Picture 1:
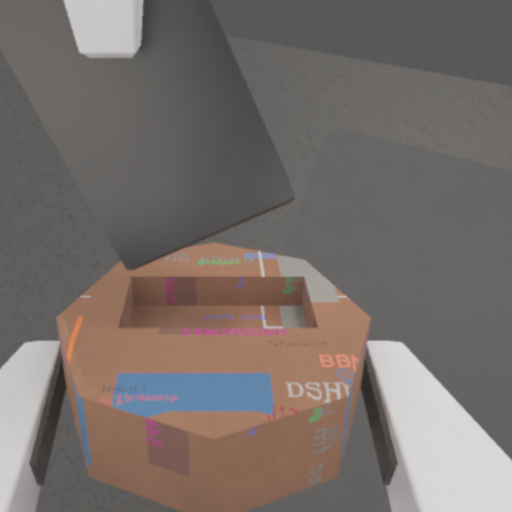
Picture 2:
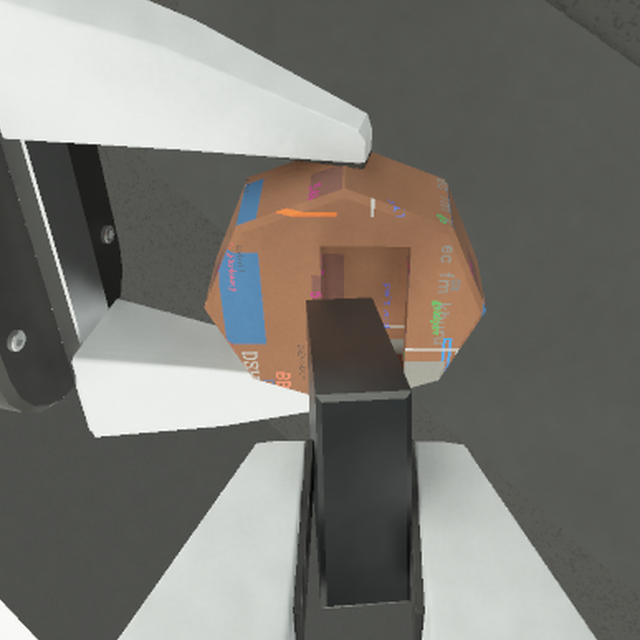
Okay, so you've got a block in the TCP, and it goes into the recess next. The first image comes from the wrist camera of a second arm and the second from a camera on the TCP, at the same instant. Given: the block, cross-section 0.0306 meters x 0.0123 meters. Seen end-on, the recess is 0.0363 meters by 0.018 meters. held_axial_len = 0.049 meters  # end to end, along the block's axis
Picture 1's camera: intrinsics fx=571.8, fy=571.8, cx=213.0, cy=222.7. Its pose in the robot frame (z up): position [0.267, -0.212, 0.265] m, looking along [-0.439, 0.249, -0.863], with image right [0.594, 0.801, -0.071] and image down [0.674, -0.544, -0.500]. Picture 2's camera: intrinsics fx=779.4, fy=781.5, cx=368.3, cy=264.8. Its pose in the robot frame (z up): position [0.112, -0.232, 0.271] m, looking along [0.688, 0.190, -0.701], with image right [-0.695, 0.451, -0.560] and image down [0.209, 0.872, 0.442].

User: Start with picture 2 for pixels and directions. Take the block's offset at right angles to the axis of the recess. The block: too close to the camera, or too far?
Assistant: Too close

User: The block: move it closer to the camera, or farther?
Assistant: Farther

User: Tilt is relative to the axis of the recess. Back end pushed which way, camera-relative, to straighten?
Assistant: Away from the camera.

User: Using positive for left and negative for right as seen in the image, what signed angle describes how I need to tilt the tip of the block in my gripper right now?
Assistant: -5°

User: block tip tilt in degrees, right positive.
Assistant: -5

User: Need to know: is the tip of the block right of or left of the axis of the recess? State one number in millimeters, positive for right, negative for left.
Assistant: -4.6

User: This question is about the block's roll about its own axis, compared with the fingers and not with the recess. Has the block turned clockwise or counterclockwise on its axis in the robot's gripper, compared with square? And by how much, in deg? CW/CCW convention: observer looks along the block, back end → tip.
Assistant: Counterclockwise, 1°

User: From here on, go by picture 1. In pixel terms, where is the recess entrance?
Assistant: (217, 300)

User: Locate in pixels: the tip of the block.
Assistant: (211, 225)

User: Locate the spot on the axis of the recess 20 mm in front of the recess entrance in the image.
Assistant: (218, 206)

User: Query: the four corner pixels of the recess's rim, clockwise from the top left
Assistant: (131, 276), (304, 276), (318, 327), (118, 327)

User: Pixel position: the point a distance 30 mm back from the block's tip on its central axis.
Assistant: (130, 64)

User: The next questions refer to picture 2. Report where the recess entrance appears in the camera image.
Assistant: (364, 315)

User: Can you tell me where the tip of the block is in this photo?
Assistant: (340, 375)

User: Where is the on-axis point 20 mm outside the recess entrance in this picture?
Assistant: (364, 385)

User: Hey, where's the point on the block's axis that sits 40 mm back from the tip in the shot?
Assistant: (359, 474)

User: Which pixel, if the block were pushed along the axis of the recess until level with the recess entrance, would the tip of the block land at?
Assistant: (342, 311)

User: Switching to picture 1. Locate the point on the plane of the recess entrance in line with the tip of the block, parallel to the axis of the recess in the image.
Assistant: (211, 313)
